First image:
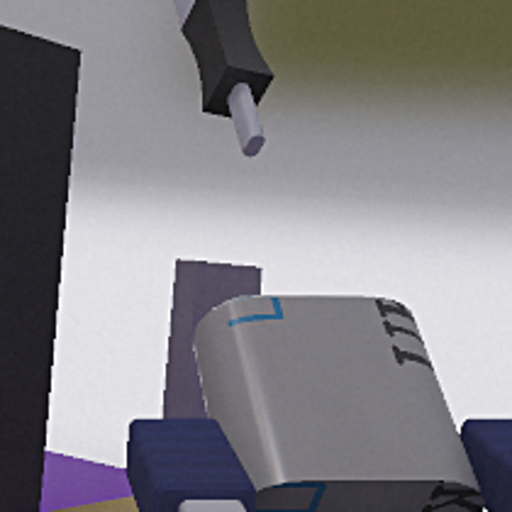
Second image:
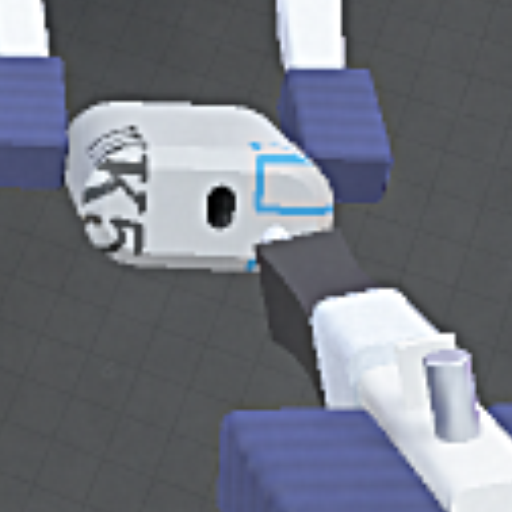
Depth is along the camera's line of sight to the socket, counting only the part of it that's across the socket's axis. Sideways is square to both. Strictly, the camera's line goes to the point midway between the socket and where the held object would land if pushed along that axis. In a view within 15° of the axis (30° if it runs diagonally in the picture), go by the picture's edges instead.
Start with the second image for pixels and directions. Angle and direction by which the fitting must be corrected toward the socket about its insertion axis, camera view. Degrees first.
14.7° clockwise
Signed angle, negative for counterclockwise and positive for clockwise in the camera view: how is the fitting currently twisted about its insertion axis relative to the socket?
-14.7°
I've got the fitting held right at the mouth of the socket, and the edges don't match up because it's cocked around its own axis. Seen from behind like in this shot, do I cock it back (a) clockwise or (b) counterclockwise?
a
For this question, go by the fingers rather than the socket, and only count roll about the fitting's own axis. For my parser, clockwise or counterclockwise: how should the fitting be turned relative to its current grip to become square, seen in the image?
clockwise
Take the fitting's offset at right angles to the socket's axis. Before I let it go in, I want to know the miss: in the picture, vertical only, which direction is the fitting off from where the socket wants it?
Up
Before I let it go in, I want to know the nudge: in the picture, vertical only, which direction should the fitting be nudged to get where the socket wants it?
Down
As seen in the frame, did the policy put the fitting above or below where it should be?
Above
